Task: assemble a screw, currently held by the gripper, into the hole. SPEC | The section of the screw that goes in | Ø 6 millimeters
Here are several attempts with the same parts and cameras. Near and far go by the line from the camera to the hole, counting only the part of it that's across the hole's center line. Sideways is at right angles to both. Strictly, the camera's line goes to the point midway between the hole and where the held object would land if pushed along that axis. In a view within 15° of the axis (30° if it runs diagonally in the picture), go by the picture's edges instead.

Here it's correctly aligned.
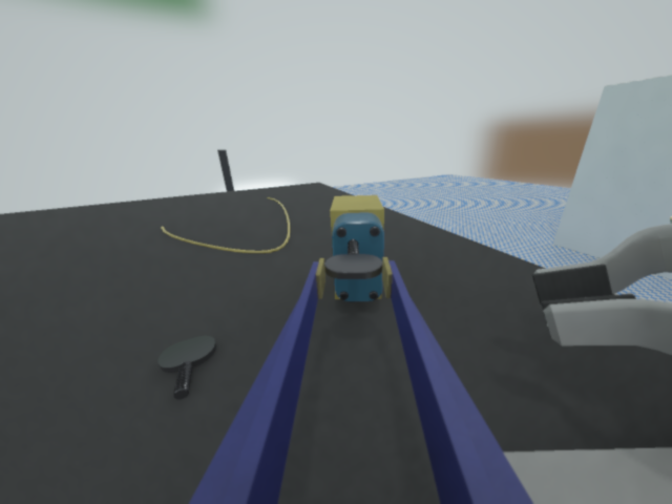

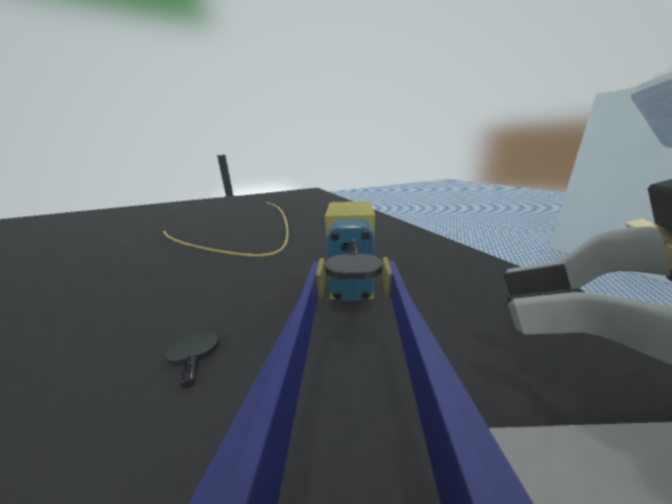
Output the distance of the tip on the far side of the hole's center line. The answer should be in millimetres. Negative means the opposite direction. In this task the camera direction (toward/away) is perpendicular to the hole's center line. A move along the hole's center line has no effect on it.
-5.7
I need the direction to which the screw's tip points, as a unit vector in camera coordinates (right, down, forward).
[0.06, -0.40, 0.91]

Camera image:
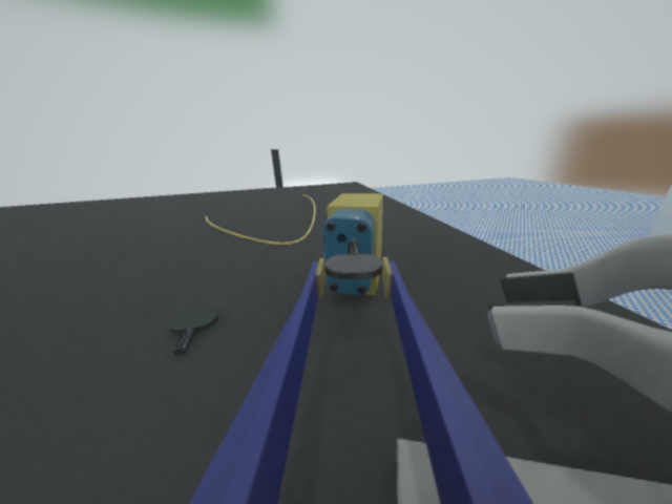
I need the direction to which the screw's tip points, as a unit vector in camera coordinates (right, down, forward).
[0.06, -0.40, 0.91]

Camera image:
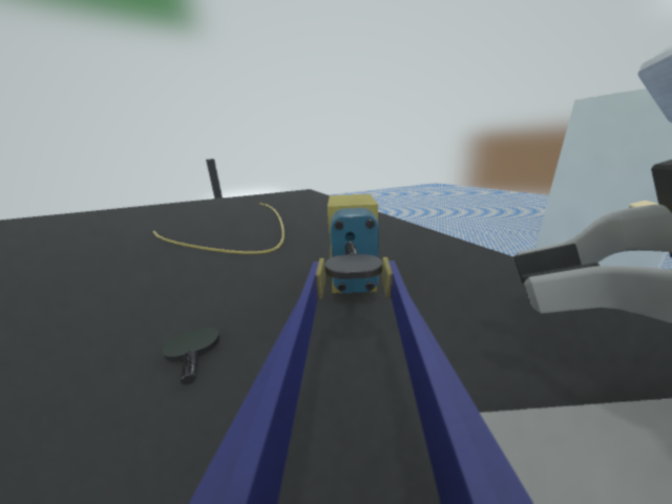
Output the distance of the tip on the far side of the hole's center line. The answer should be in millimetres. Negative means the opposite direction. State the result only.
+2.3
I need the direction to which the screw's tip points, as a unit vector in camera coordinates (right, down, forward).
[-0.01, -0.37, 0.93]
